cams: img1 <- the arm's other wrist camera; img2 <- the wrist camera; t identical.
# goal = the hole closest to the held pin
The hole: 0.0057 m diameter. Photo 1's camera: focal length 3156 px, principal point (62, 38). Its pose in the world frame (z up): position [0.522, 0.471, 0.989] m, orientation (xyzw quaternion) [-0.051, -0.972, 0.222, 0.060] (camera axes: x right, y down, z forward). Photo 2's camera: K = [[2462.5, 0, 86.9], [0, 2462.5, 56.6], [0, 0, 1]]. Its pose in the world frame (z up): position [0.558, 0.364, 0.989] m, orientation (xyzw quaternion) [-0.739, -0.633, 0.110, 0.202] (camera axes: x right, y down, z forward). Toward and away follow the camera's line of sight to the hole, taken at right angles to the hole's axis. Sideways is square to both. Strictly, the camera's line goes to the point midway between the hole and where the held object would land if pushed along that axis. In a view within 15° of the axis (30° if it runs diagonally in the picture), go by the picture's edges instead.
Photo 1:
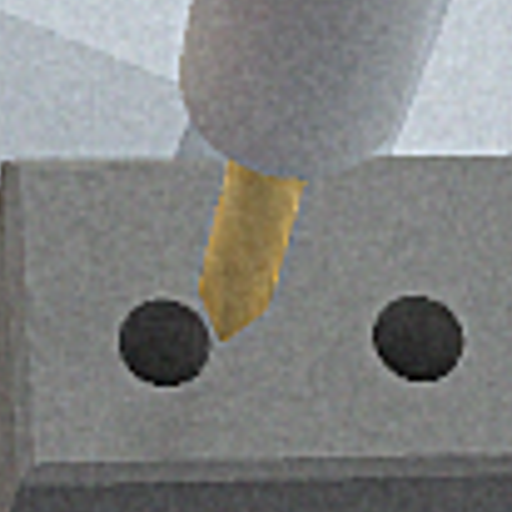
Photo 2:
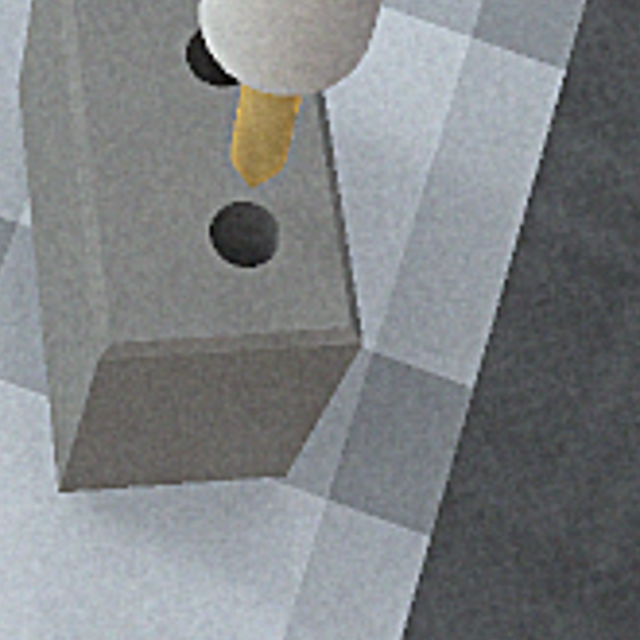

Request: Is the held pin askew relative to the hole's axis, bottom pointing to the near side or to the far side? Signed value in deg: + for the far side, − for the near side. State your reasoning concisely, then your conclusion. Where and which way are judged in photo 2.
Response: If it were straight, the held pin would be seen about 25° from end-on
It's seen about 22° from end-on
Its upper end leans 25 - 22 = 3° to the near side, so its bottom points to the far side
Answer: +3
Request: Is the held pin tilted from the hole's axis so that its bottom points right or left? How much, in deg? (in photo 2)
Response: right, 4 degrees
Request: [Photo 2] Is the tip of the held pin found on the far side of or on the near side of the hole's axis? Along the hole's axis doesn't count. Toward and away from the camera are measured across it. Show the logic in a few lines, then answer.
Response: Photo 2: bottom at (252, 184), hole at (244, 234)
Photo 1: bottom at (223, 337), hole at (164, 342)
Let g be the gap along the axis, d the offset away from photo 2's camera, and s the offset to the right in photo 2
s ≈ -0.9 mm
In photo 2 it looks 3.9 mm out along the axis: 0.4 g + 0.92 d + 0.01 s = 3.9
In photo 1 it looks 3.2 mm across the axis (right is positive): 1.0 d - 0.1 s = 3.2
Solving: g = 2.6 mm, d = 3.1 mm
Answer: far side
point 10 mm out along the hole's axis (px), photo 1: (185, 282)
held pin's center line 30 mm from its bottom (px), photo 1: (288, 89)
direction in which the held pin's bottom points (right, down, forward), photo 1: [-0.07, 0.51, 0.86]
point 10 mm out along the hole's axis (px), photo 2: (264, 185)
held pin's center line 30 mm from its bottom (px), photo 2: (285, 23)
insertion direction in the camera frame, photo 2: [-0.09, 0.44, 0.89]
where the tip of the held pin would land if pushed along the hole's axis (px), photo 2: (247, 196)
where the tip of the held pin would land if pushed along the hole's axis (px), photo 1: (217, 351)
